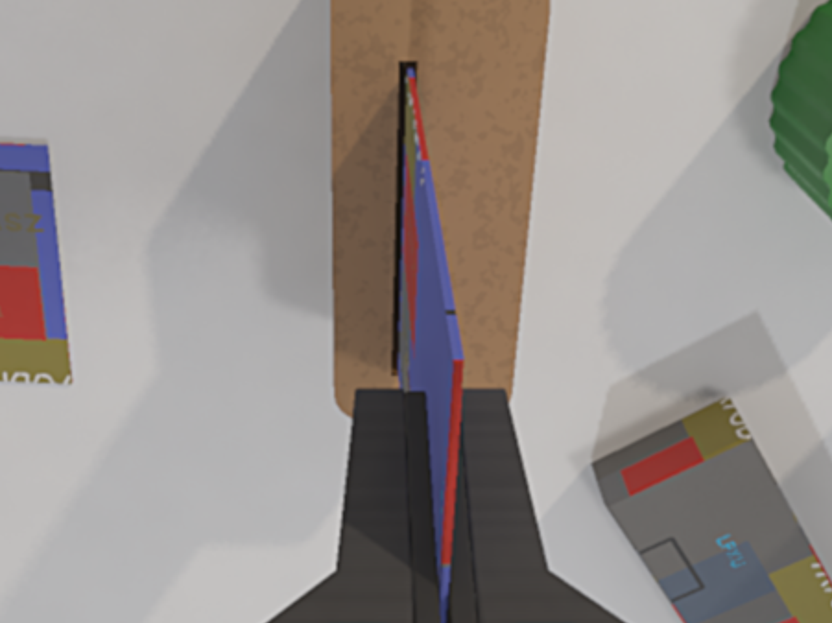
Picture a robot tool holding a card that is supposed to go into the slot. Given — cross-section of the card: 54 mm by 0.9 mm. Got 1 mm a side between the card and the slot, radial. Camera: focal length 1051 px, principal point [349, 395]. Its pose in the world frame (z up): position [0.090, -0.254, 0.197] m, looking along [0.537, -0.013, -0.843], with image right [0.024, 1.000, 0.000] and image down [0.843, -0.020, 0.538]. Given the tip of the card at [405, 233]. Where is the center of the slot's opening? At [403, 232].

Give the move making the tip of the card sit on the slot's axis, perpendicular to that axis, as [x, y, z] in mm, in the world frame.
[-0.1, -0.3, 0.0]

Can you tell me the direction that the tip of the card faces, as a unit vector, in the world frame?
[-0.01, 0.00, -1.00]

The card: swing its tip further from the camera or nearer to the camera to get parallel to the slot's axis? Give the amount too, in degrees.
0 degrees

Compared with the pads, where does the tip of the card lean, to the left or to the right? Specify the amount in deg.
0 degrees

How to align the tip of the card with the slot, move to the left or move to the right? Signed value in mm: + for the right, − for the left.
-0.3
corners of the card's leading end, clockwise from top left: [407, 78], [412, 78], [403, 365], [398, 365]
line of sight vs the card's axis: 24 degrees
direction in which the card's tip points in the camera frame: [0.00, -0.54, 0.84]

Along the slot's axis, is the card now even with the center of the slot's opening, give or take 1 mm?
yes
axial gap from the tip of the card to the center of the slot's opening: 0.3 mm
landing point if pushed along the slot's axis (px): [405, 232]
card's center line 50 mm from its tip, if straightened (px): [423, 396]
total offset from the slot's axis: 0.3 mm
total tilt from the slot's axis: 0 degrees
